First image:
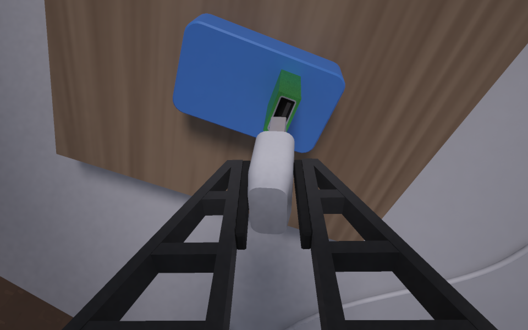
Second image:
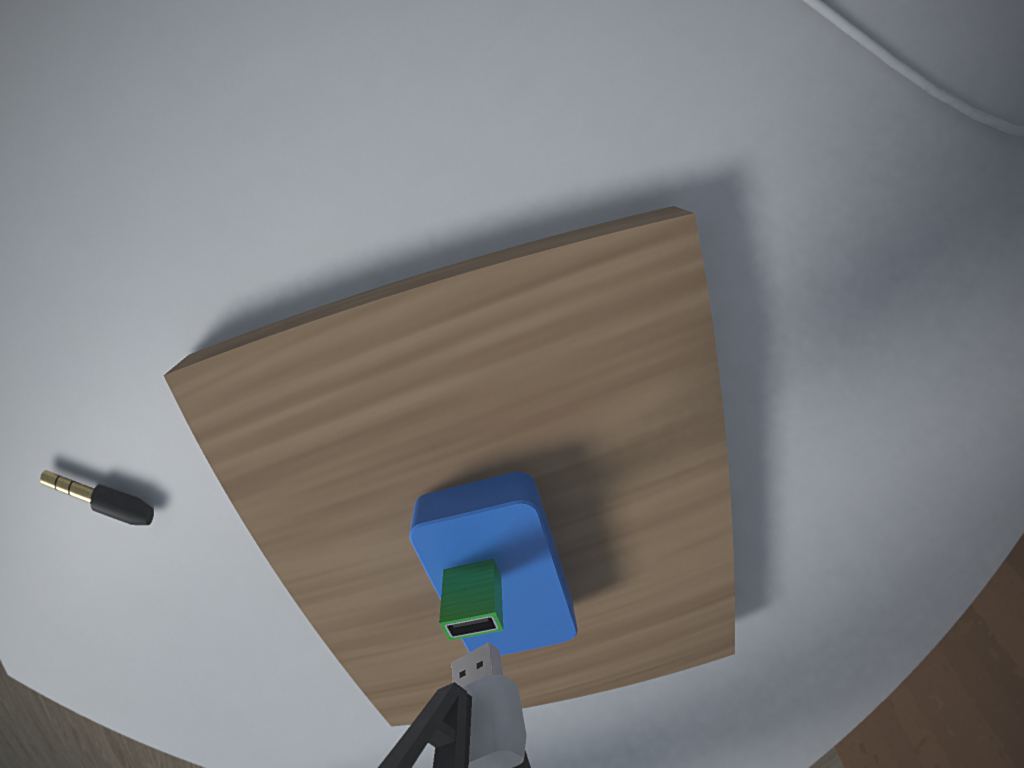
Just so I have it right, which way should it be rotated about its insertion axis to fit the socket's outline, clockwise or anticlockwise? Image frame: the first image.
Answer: Clockwise

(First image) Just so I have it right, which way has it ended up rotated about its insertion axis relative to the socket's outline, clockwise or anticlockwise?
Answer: Anticlockwise

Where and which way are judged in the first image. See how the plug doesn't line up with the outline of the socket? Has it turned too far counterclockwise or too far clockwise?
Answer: counterclockwise

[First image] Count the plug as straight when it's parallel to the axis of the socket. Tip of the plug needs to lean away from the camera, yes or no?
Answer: Yes

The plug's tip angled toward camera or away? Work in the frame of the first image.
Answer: toward

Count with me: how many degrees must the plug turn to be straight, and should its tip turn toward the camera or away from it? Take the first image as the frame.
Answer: 4.5 degrees, away from the camera.

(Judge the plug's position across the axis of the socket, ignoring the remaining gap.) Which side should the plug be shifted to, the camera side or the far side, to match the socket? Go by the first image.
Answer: The camera side, 1 mm.

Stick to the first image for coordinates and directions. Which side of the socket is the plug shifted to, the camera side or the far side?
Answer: The far side, 1 mm.

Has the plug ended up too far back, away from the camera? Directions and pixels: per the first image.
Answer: Yes
